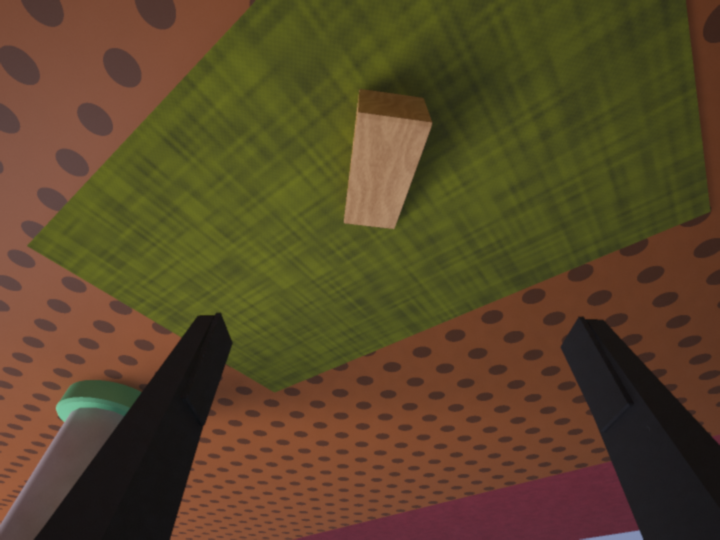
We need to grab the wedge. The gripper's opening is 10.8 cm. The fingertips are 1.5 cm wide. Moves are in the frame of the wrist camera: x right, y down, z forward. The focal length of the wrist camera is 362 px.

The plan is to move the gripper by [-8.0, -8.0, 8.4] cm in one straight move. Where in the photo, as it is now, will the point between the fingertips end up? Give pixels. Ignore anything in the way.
[236, 159]

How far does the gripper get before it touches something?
About 11.7 cm

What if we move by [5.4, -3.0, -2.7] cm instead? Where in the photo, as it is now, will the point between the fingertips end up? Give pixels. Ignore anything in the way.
[631, 224]

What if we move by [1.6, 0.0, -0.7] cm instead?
[451, 333]

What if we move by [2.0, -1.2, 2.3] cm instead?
[443, 287]

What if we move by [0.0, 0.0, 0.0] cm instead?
[396, 329]

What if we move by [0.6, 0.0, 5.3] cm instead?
[398, 310]

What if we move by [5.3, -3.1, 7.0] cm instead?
[486, 247]

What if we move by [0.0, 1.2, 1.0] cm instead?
[393, 360]

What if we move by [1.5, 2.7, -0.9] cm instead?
[450, 427]
